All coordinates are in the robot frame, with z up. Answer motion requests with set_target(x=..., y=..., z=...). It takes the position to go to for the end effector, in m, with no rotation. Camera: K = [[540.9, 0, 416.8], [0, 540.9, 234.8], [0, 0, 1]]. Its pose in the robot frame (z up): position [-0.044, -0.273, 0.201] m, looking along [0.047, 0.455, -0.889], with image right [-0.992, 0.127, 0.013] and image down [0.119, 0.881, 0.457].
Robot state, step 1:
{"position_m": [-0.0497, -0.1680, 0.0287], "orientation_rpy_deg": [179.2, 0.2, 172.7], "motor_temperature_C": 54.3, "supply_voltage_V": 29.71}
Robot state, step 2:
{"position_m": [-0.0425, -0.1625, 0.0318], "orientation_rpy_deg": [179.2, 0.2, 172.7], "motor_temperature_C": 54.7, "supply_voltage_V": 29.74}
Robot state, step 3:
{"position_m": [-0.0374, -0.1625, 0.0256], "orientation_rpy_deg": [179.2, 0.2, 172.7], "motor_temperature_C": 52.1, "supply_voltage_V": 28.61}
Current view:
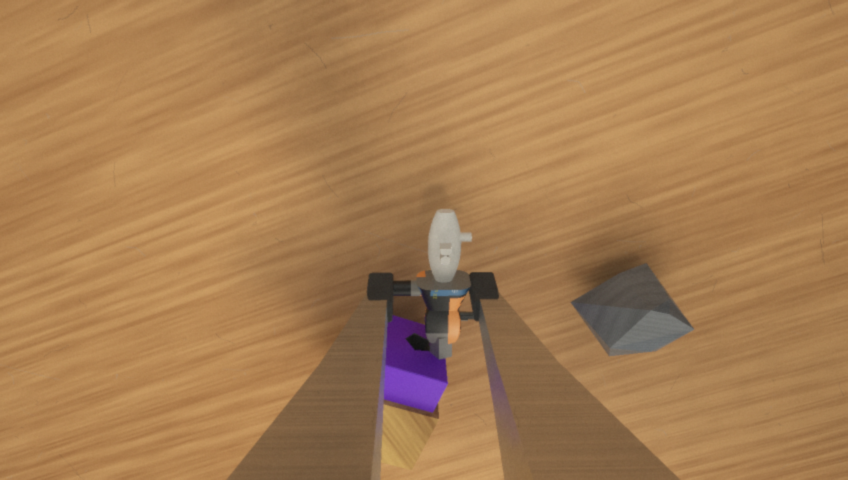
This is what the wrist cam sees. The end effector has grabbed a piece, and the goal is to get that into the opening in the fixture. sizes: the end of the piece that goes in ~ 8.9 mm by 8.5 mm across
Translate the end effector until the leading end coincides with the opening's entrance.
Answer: set_target(x=-0.0285, y=-0.1653, z=0.0212)
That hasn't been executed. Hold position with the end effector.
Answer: set_target(x=-0.0374, y=-0.1625, z=0.0256)
